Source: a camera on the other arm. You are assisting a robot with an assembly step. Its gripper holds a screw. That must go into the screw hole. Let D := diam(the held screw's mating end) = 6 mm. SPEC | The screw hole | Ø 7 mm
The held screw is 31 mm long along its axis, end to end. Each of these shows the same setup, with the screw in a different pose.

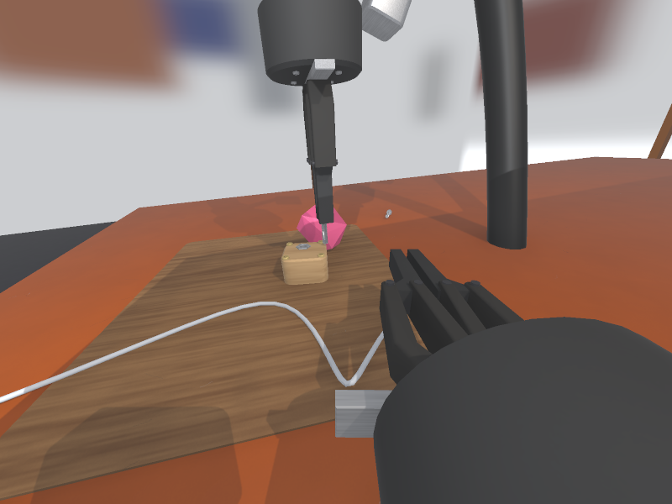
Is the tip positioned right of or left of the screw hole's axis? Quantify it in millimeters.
Right, 24.5 mm

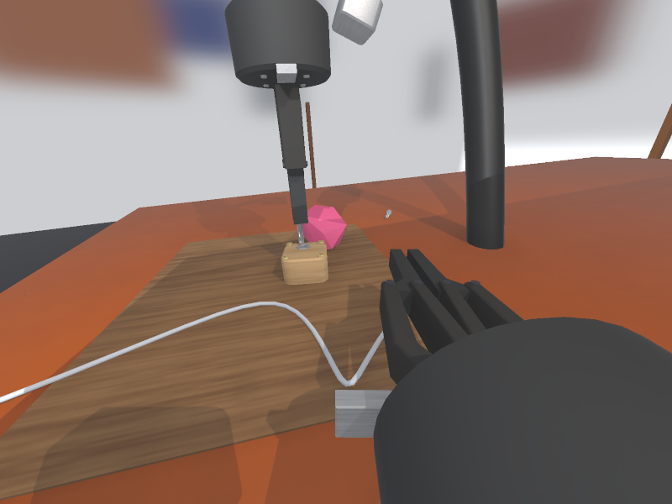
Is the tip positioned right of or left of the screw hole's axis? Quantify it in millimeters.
Left, 1.4 mm

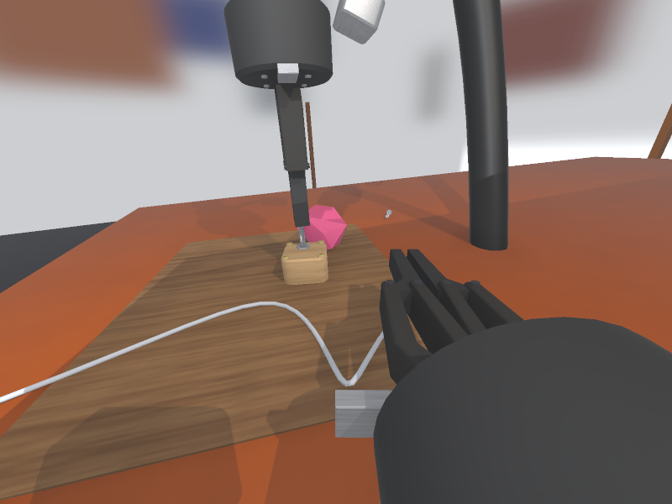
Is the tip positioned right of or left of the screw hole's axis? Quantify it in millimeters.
0.0 mm

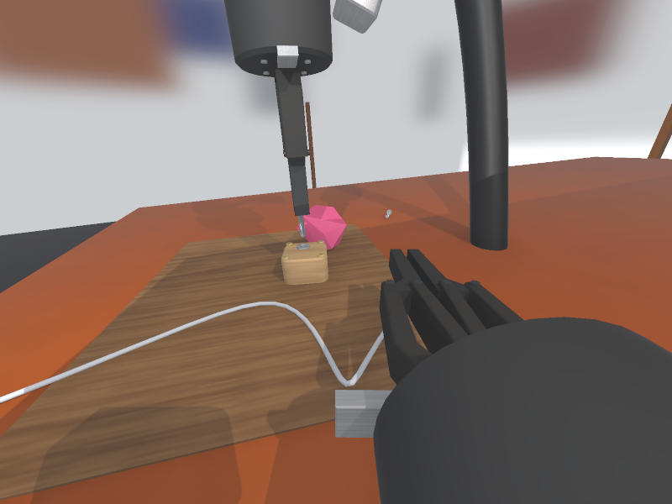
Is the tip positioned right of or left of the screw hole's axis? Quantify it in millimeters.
Right, 1.0 mm

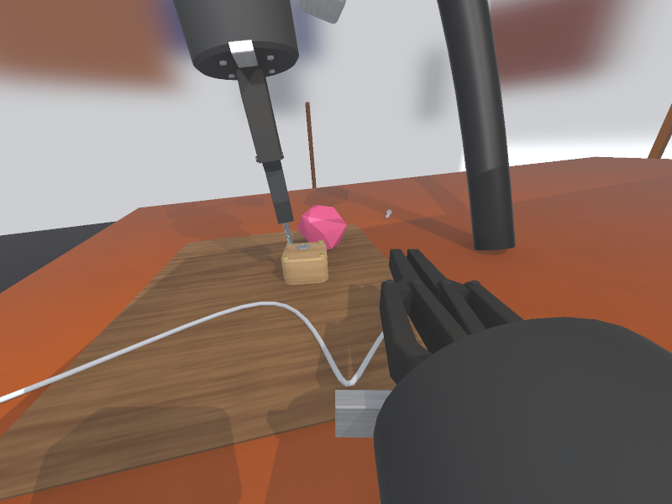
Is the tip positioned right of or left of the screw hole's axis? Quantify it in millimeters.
Left, 13.0 mm
